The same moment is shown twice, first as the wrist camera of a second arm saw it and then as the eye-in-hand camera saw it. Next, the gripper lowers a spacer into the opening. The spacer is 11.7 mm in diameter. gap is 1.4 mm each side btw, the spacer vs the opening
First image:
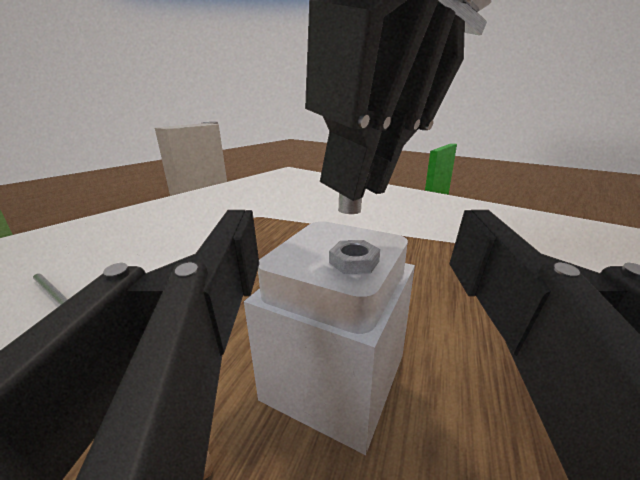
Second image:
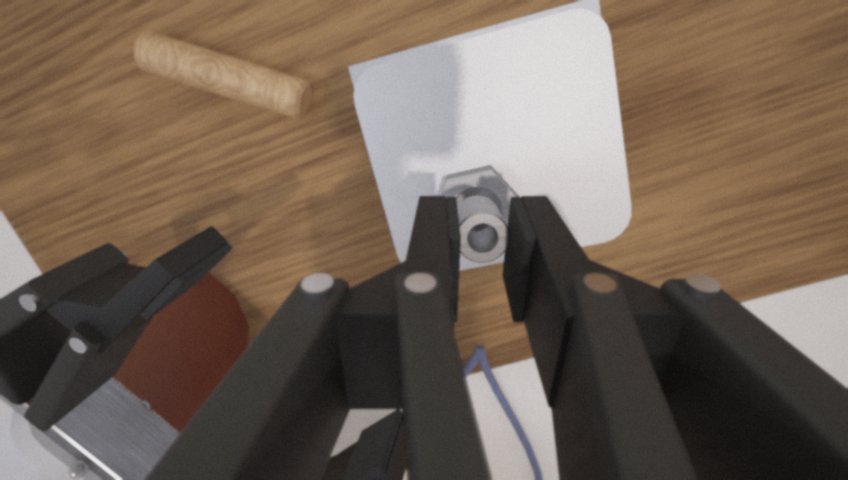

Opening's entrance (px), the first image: [354, 249]
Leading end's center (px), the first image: [349, 210]
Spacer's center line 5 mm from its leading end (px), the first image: [350, 201]
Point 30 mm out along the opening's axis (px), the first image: [356, 195]
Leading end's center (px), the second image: [476, 218]
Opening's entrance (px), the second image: [476, 212]
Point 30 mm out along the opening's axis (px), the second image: [477, 244]
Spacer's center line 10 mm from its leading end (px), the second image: [479, 229]
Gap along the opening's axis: 21 mm
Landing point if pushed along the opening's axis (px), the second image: [476, 199]
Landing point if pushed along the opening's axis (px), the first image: [348, 247]
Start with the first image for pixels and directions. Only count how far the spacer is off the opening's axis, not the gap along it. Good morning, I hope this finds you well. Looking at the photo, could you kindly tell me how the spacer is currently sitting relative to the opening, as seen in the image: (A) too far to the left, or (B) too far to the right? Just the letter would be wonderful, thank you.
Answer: A
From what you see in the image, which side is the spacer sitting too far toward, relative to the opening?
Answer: The left
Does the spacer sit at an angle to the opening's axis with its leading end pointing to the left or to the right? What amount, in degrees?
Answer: 2° left
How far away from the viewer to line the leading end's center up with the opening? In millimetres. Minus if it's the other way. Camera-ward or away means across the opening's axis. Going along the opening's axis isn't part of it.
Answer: -2
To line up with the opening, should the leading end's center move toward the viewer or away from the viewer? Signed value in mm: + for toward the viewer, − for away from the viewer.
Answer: 2
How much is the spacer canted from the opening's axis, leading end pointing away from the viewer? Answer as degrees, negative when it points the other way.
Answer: -4
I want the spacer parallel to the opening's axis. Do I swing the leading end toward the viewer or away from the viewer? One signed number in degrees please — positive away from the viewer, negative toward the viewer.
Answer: 4
